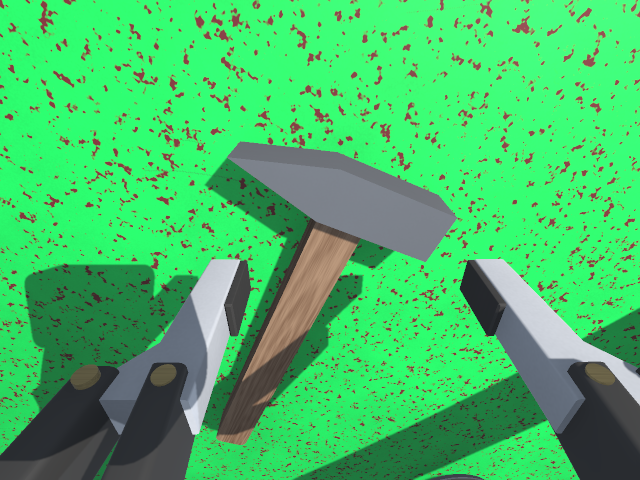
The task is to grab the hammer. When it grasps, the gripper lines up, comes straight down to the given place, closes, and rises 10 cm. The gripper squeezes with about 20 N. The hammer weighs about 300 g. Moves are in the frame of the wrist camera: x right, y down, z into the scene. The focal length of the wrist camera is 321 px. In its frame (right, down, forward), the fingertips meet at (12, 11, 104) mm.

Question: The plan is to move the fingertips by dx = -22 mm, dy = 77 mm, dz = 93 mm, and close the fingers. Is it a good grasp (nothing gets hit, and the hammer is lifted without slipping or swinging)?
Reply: No

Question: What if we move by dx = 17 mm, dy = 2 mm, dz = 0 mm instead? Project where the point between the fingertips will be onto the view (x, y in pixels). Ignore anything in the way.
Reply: (408, 280)

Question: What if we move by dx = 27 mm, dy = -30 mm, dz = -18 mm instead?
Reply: (465, 171)

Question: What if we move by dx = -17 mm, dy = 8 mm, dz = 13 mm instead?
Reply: (305, 292)

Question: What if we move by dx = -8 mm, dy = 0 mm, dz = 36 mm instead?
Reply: (327, 265)

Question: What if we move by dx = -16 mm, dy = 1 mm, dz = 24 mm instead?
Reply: (309, 270)

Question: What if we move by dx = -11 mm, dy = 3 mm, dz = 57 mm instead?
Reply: (322, 268)
